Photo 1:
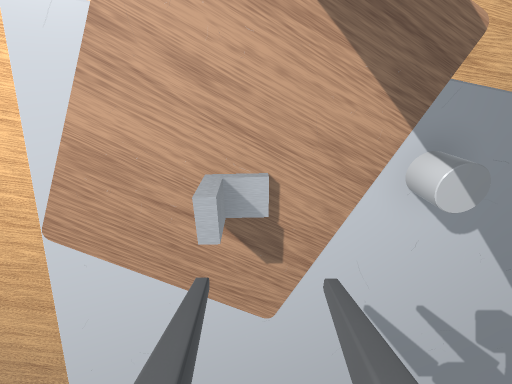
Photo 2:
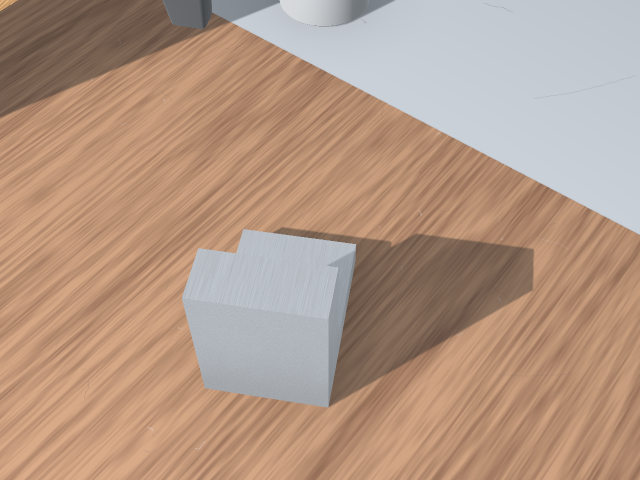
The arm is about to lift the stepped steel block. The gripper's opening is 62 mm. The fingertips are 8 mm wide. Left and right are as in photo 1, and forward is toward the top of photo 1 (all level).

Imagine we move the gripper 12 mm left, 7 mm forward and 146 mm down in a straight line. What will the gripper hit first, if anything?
The stepped steel block
